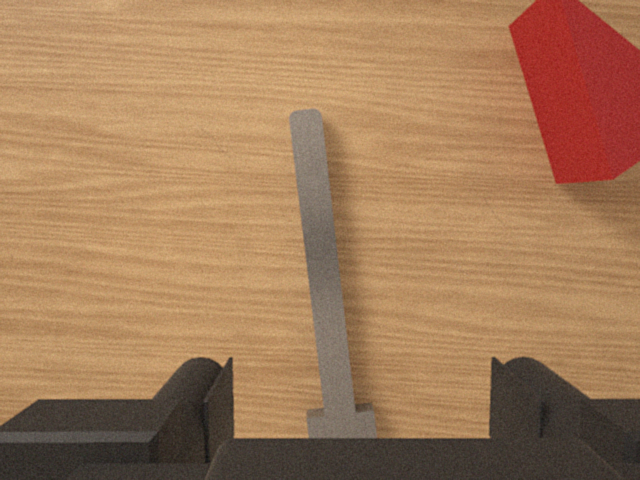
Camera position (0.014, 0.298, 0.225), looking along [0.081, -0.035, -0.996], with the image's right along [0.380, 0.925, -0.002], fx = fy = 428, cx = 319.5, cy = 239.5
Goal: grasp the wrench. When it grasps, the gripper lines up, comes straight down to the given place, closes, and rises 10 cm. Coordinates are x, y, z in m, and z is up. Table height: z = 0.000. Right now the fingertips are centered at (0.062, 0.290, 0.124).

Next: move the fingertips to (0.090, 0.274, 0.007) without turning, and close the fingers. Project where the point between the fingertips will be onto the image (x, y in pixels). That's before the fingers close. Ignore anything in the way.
(333, 354)

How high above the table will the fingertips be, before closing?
0.007 m

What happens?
It's held firmly, and lifts cleanly.

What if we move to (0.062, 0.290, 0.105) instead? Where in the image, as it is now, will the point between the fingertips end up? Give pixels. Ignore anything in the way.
(355, 367)

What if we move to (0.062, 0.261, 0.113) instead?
(260, 417)

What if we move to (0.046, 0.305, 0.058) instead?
(365, 271)

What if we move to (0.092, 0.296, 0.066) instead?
(392, 392)
